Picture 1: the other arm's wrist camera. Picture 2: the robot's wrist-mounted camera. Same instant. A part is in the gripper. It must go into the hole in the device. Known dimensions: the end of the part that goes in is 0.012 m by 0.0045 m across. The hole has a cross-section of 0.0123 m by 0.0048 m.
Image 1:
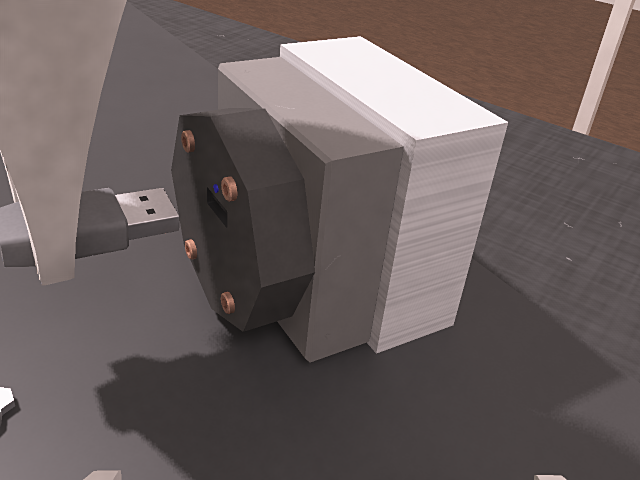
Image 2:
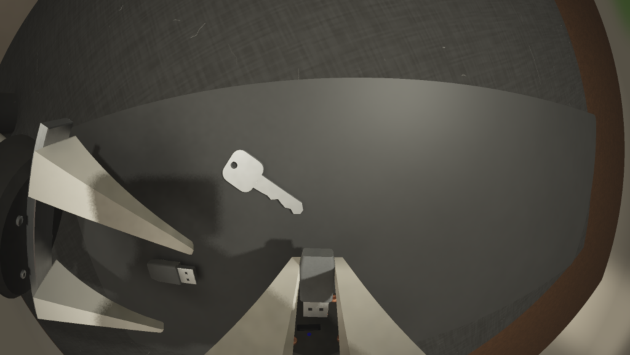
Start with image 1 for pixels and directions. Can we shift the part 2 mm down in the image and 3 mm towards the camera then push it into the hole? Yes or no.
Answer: No. Swing the part's tail end 2.1° down in the image, pivoting on its tip. Roll it 4.5° counterclockwise, as seen from its tail end. Then make that move, and guide it straight in.
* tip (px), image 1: (171, 208)
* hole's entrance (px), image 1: (216, 207)
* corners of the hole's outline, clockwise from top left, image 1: (206, 186), (227, 211), (227, 228), (207, 203)
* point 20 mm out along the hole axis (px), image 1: (133, 225)
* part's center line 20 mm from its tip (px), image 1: (83, 223)
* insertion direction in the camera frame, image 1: [0.86, -0.22, 0.46]
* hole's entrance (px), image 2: (308, 327)
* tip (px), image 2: (315, 314)
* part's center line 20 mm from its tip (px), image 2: (316, 284)
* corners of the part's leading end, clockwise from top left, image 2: (303, 310), (327, 311), (327, 317), (303, 316)
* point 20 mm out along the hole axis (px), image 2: (308, 300)
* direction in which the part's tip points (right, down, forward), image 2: [-0.03, 0.98, 0.22]
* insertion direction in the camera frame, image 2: [0.00, 0.98, 0.19]
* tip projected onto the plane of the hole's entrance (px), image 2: (315, 327)
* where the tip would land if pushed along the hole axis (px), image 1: (211, 200)
